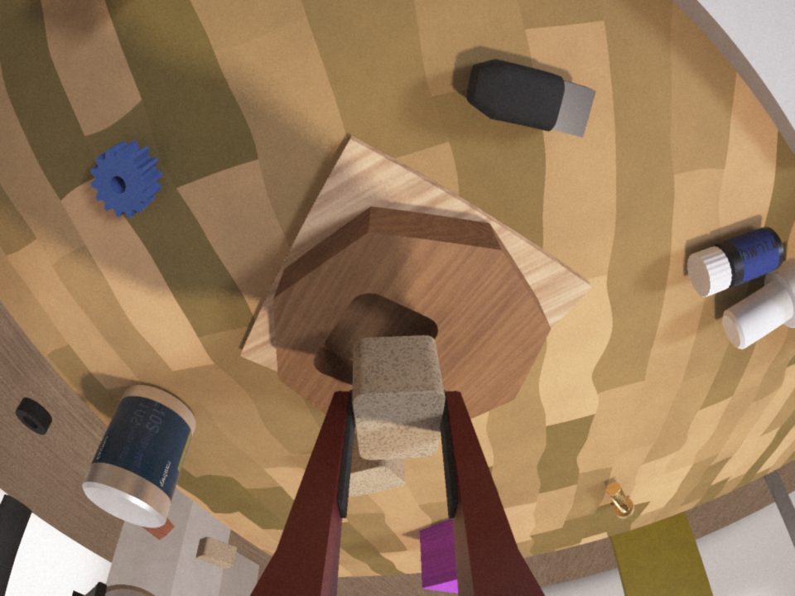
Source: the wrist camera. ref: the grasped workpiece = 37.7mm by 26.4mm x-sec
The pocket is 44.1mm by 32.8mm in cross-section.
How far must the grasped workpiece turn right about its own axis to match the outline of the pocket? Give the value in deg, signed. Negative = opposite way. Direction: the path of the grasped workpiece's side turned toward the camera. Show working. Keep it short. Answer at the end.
Across its leading end, its midline runs from (356, 376) to (432, 373)
Matched to the pocket, that would run from (360, 362) to (426, 385)
So it's rolled about 31° left
Answer: 31
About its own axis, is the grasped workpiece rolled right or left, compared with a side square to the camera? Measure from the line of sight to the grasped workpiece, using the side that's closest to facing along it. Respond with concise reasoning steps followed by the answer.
Across its leading end, its midline runs from (356, 376) to (432, 373)
Square to the camera, that would run from (356, 377) to (432, 372)
So it's rolled about 2° right
Answer: right
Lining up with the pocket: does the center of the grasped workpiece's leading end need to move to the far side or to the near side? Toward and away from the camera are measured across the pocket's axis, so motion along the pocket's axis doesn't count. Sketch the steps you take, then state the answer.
Leading end at (394, 374), pocket at (373, 348)
Gap along the axis ≈ 10.0 mm
Pushed straight in, it lands at (394, 354)
Its miss has a component of 5.8 px to the far side
Scale that way ≈ 1.96 px/mm
Offset = 5.8 / 1.96 = 3.0 mm
Answer: near side
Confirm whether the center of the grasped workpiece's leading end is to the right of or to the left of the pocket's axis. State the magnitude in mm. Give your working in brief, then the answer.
Leading end at (394, 374), pocket at (373, 348)
Gap along the axis ≈ 10.0 mm
Pushed straight in, it lands at (394, 354)
Its miss has a component of 21.5 px right
Scale that way ≈ 2.78 px/mm
Offset = 21.5 / 2.78 = 7.7 mm
Answer: 7.7 mm right
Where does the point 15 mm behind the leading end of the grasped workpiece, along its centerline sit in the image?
(397, 410)
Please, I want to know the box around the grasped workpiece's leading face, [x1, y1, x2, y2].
[352, 334, 436, 408]
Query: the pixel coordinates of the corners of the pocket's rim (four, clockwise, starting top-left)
(361, 286), (446, 325), (382, 396), (307, 367)
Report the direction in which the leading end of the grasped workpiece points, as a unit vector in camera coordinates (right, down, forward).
[-0.06, -0.63, 0.78]
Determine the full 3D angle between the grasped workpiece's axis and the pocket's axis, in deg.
3
